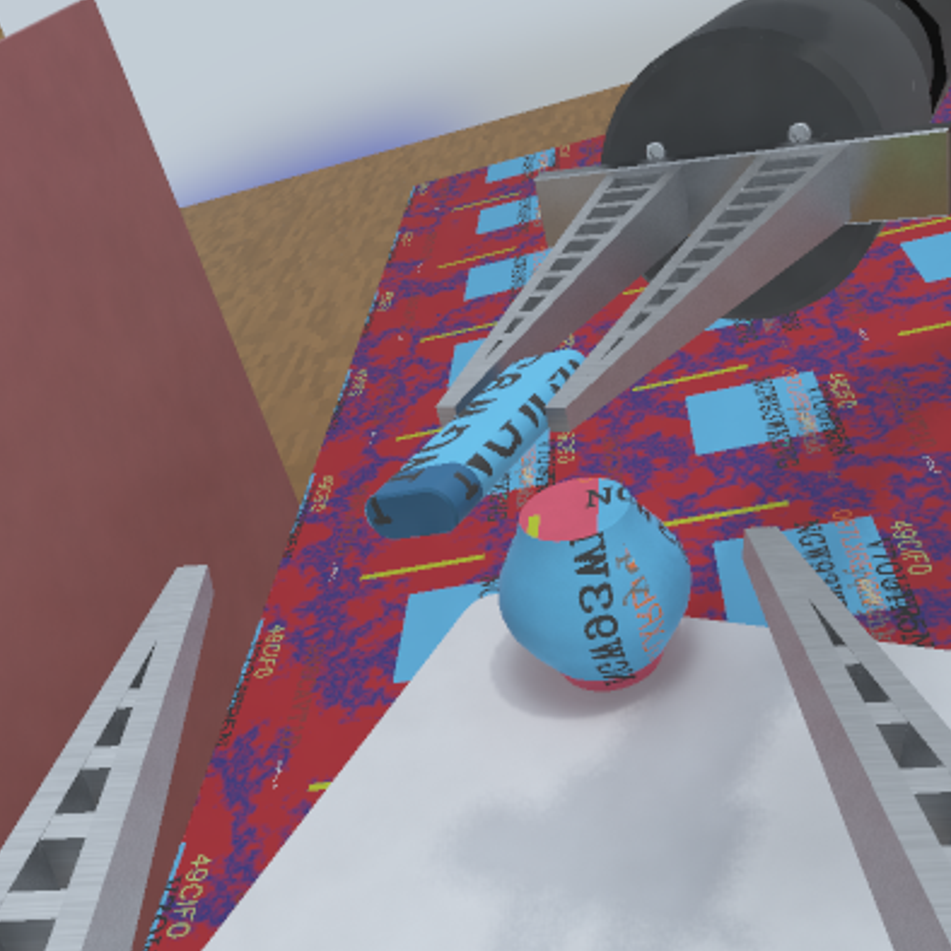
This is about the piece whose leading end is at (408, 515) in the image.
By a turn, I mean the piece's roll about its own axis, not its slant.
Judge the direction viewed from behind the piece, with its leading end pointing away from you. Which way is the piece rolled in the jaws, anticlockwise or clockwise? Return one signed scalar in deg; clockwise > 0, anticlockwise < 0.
+11
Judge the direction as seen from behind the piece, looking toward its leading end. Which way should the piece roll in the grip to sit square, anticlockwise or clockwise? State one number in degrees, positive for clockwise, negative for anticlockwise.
-11
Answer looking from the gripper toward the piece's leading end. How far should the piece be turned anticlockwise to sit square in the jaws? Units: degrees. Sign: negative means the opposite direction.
+11
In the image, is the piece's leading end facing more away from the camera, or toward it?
toward
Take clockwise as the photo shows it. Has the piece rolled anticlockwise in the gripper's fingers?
yes
